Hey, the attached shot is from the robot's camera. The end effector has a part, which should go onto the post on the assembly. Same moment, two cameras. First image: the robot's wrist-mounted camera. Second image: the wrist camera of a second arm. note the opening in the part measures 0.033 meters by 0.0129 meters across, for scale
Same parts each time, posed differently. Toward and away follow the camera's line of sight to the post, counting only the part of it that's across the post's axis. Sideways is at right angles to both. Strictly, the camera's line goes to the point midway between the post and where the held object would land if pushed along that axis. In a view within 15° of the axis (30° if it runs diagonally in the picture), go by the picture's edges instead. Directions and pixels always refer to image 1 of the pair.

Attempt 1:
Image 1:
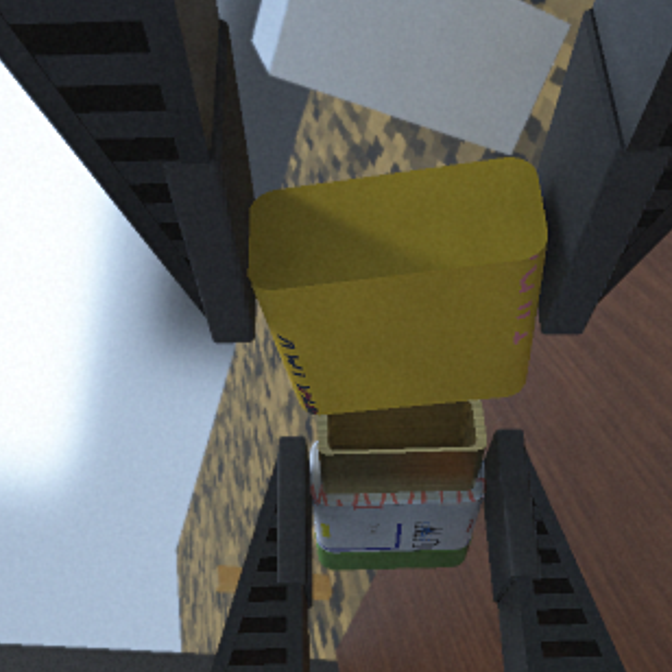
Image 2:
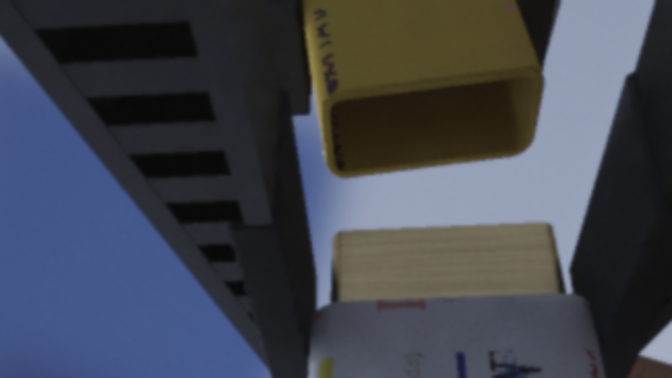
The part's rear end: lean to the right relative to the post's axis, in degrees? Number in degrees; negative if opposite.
-6.5
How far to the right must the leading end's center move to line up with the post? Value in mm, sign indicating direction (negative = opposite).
-0.4
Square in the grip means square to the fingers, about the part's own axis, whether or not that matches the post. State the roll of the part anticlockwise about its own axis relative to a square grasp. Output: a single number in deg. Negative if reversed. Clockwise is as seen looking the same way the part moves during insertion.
+0.3
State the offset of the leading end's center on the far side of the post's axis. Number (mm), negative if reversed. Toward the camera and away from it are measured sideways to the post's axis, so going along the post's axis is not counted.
-5.1
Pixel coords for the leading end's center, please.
[408, 363]
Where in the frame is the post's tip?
[400, 425]
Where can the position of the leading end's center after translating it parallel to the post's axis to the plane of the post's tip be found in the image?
[400, 447]

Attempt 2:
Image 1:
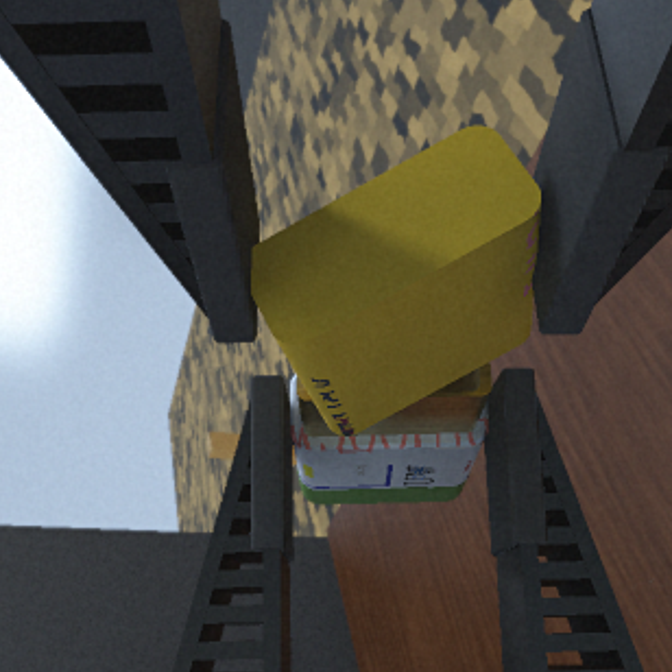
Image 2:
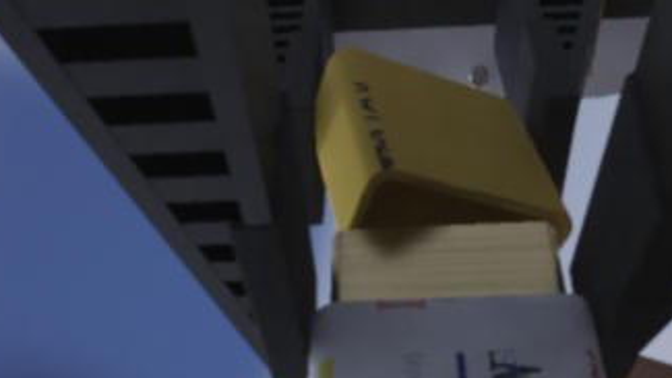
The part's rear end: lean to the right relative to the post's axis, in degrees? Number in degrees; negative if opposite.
-10.5
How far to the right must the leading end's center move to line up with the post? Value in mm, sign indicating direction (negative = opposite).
-3.3
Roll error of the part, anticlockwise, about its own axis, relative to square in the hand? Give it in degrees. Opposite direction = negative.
+24.8
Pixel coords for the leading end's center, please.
[414, 351]
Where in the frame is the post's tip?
[393, 364]
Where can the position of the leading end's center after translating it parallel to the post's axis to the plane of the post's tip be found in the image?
[412, 364]

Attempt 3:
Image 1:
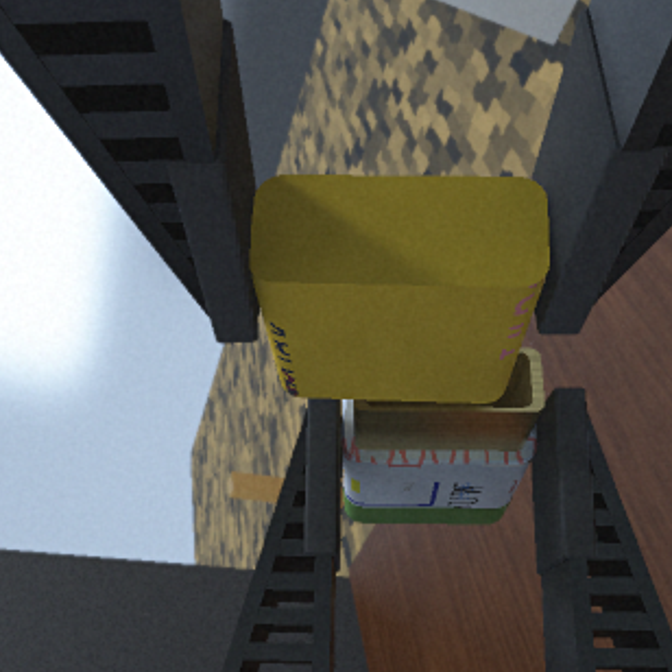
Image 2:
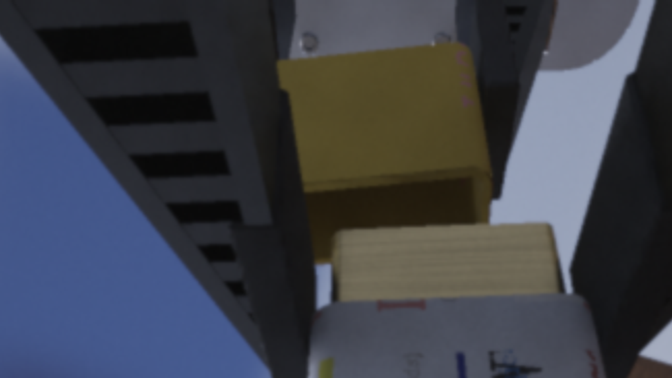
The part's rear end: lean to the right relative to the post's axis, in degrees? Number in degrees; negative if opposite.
-0.9
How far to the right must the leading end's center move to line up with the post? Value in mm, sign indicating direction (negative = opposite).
+9.5
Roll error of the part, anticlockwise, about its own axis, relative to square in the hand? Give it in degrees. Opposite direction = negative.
-4.6
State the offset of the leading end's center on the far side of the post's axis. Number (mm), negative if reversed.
-2.2
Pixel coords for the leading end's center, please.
[393, 356]
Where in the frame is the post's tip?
[447, 379]
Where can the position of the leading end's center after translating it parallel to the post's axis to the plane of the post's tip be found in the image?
[391, 382]

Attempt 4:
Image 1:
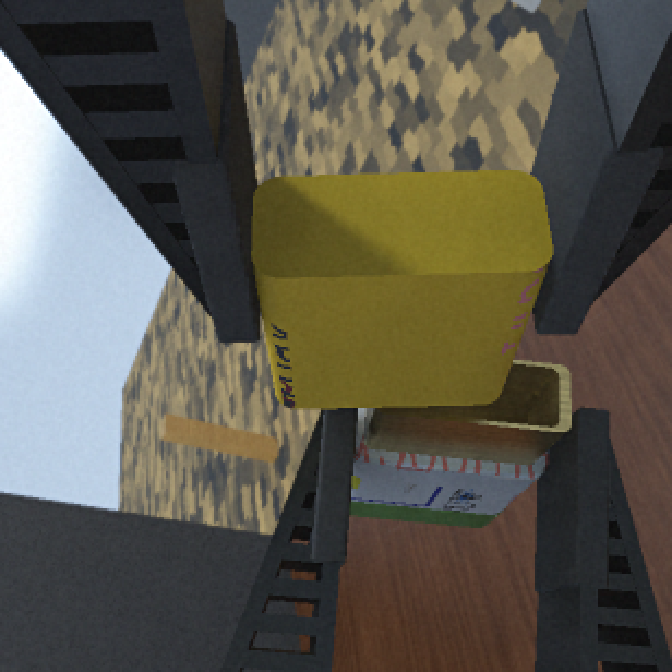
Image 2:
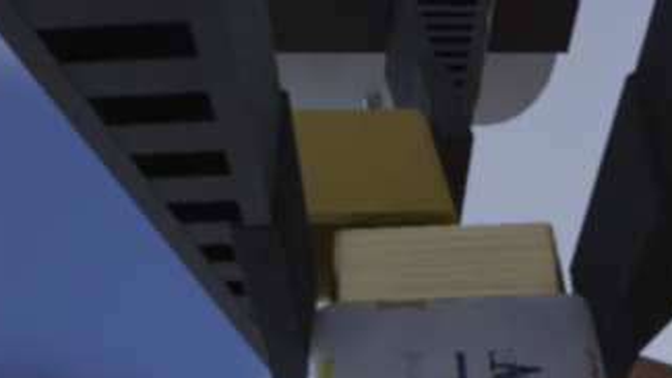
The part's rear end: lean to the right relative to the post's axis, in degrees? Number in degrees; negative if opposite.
-7.6
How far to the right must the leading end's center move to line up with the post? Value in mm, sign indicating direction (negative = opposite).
+14.5
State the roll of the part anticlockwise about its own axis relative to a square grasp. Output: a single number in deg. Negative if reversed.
0.0
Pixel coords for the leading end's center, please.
[387, 364]
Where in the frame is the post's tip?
[474, 388]
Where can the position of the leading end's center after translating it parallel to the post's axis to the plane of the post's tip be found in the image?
[384, 371]

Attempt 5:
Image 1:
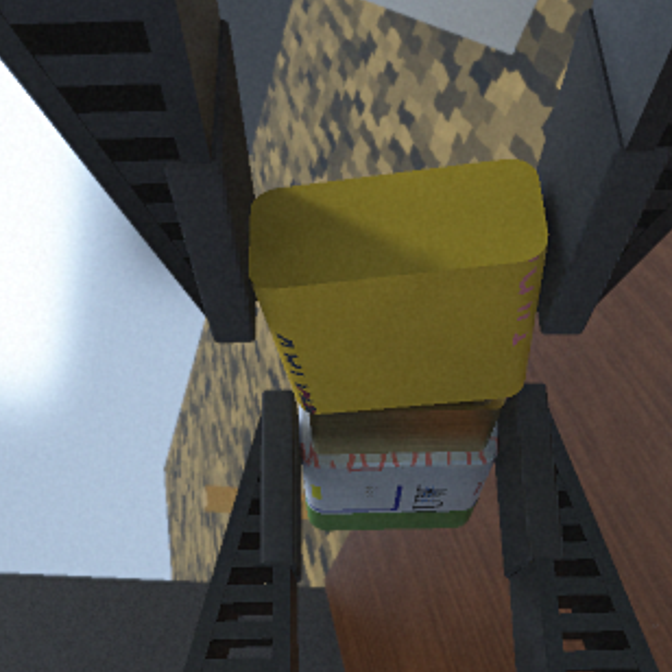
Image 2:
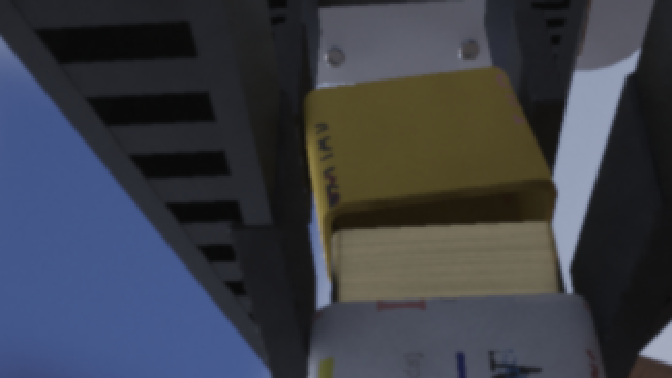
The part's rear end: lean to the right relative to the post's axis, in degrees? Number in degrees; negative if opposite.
-7.6
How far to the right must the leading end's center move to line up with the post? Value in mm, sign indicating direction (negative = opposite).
0.0
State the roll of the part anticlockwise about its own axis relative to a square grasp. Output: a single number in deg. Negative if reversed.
-0.1
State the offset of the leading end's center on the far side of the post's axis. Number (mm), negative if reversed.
-0.1
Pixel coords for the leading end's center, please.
[407, 363]
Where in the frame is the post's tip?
[404, 378]
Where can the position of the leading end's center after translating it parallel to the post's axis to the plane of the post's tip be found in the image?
[405, 379]
